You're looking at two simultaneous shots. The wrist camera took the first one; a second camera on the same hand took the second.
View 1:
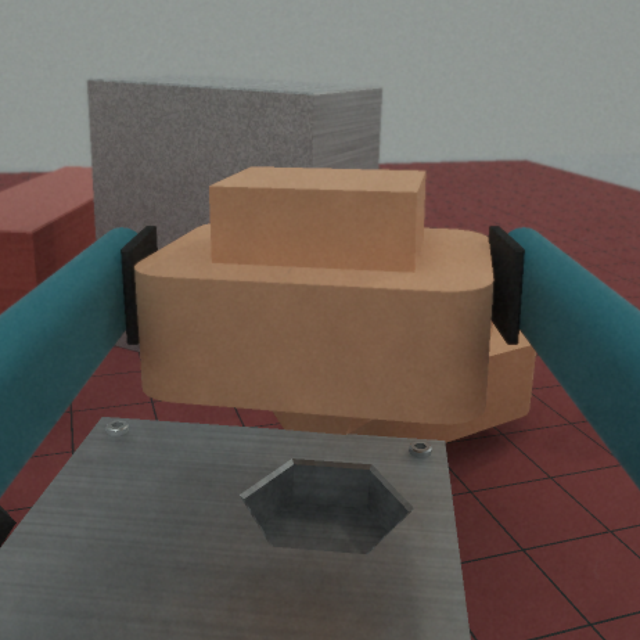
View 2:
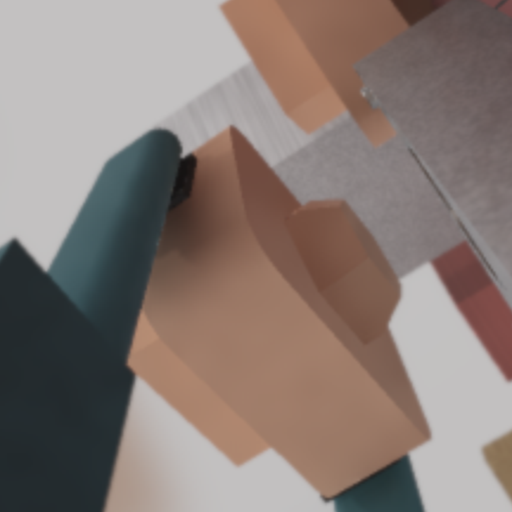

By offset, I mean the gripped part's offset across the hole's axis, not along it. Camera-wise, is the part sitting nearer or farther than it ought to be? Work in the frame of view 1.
farther
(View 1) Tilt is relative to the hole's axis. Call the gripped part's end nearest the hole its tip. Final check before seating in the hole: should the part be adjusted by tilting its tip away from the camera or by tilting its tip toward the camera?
It should be adjusted by tilting its tip 1.9° away from the camera.
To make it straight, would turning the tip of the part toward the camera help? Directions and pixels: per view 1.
No
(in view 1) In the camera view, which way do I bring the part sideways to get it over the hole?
To the right
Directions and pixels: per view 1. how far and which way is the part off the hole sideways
0.8 mm left
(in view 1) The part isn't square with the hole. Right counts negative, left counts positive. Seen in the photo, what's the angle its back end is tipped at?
1.7°
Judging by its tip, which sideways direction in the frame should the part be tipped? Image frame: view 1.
Left
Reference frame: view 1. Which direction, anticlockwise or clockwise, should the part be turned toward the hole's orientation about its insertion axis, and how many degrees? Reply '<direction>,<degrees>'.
anticlockwise,5.5
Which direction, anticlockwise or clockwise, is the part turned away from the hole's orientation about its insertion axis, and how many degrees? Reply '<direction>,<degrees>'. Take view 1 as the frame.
clockwise,5.5
